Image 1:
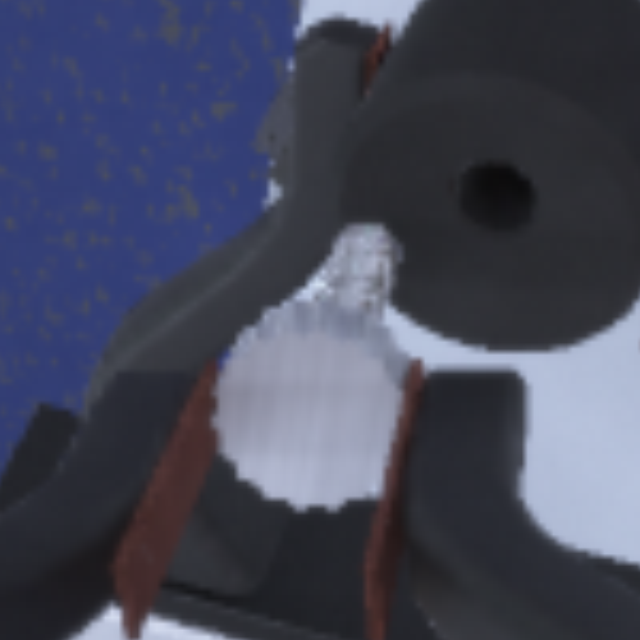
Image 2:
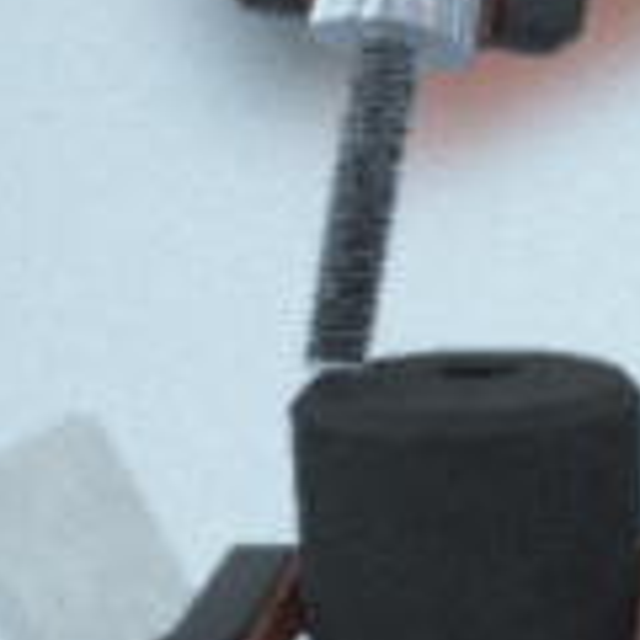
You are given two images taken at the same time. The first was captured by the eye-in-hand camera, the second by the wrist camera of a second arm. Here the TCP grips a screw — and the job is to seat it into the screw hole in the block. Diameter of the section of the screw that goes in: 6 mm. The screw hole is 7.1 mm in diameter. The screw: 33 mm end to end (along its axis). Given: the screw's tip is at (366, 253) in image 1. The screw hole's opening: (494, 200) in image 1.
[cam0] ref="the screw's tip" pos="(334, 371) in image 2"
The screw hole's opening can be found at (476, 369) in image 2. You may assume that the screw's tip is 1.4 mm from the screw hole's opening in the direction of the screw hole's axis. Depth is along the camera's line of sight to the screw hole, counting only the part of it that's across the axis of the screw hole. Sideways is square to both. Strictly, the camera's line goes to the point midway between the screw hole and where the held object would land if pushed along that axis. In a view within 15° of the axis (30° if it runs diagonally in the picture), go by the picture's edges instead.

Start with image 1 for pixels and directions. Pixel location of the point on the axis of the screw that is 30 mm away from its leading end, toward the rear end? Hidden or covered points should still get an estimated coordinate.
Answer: (316, 401)
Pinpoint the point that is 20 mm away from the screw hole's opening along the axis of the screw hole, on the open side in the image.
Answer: (433, 346)
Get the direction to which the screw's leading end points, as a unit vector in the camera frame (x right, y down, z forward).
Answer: [-0.01, -0.36, 0.93]
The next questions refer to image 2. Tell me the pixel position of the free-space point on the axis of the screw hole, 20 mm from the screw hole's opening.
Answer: (471, 131)
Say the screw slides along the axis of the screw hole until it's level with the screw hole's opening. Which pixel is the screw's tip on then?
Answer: (335, 388)
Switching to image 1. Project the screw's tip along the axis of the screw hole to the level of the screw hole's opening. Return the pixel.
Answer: (370, 244)
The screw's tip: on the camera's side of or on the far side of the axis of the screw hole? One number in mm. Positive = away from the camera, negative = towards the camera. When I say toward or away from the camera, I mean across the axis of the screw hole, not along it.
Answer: 10
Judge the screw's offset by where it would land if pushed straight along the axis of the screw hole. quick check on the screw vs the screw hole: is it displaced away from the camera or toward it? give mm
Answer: away from the camera, 10 mm
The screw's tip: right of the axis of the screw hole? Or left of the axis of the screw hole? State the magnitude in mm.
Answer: Left, 8 mm
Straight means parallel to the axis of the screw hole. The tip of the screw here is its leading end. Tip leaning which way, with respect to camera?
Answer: Away from the camera.
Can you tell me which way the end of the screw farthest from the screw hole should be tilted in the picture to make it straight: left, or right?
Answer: Left
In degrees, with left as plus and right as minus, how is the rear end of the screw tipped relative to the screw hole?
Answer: -3°
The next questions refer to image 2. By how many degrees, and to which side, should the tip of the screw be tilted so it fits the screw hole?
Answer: 11° to the right
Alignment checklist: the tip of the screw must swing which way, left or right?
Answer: right
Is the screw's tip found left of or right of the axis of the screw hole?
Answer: Left
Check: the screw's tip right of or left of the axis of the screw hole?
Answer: Left
